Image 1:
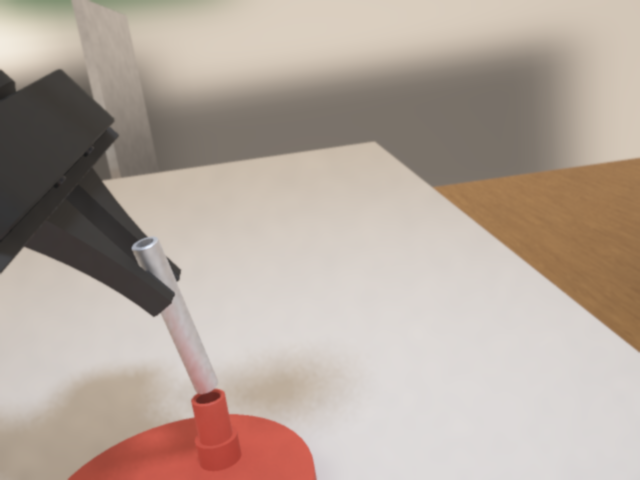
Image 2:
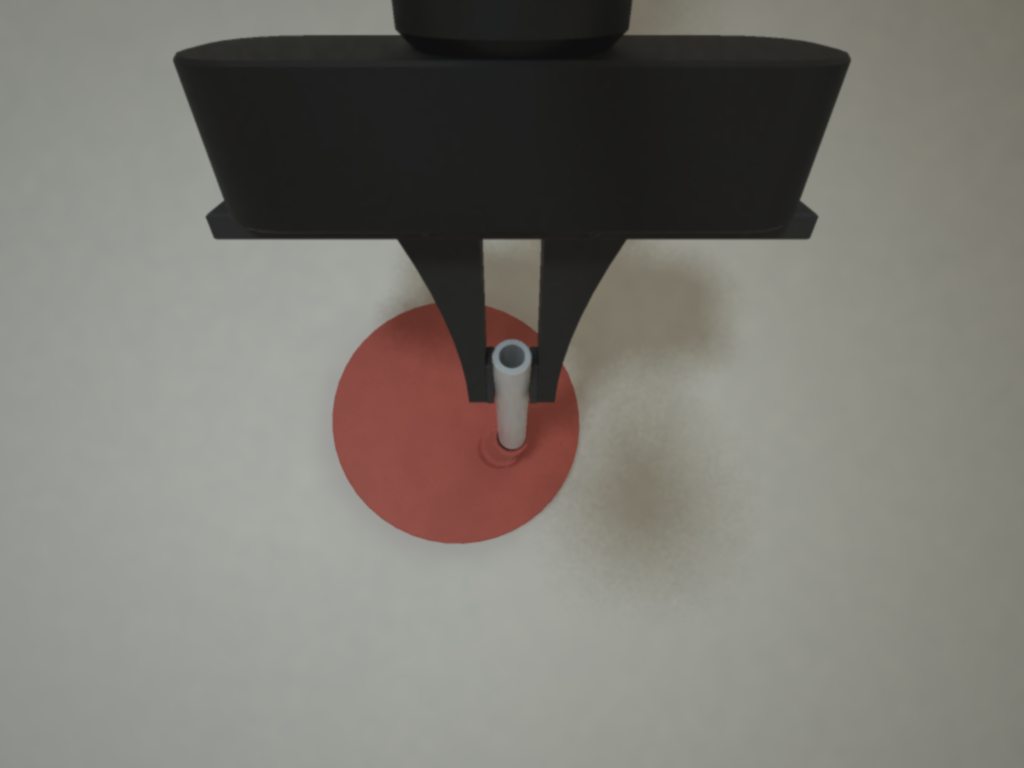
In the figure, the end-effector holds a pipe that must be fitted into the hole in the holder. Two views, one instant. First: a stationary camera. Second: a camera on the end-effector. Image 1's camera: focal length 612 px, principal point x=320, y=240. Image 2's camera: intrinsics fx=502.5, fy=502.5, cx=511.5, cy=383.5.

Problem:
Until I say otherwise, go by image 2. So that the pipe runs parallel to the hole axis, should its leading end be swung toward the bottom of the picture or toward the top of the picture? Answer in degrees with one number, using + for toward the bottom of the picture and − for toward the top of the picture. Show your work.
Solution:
Leading end at x=511, y=436
50 mm back along its center line: x=511, y=387
If it were straight, that would be at x=544, y=407
The difference has a component of 19.8 px toward the top of the picture
At about 3.19 px/mm, that's 19.8 / 3.19 = 6.2 mm
Its back end leans asin(6.2 / 50) = 7° that way, so its leading end points toward the bottom of the picture
Final answer: -7

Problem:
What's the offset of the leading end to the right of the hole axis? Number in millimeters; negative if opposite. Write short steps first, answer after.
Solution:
Leading end at x=511, y=436, hole at x=510, y=437
Gap along the axis ≈ 5.7 mm
Pushed straight in, it lands at x=509, y=438
Its miss has a component of 1.5 px to the left
Scale that way ≈ 2.41 px/mm
Offset = 1.5 / 2.41 = 0.6 mm
Final answer: -0.6

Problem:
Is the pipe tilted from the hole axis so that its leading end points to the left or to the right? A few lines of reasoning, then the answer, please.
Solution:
Leading end at x=511, y=436
50 mm back along its center line: x=511, y=387
If it were straight, that would be at x=544, y=407
The difference has a component of 31.6 px to the left
At about 3.21 px/mm, that's 31.6 / 3.21 = 9.8 mm
Its back end leans asin(9.8 / 50) = 11° that way, so its leading end points to the right
Final answer: right

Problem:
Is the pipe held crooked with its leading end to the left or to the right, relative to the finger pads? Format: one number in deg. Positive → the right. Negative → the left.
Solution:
0
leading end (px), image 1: x=206, y=385
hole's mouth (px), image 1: x=207, y=396
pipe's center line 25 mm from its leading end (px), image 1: x=186, y=339
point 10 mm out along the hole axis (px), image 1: x=203, y=375
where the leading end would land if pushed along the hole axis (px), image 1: x=209, y=397

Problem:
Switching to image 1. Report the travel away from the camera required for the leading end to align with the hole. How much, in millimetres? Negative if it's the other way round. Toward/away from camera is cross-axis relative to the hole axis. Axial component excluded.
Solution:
0.7

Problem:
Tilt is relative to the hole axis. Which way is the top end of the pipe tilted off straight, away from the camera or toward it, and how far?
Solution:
Toward the camera, 9 degrees

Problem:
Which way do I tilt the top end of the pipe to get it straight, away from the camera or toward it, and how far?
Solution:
Away from the camera, 9 degrees
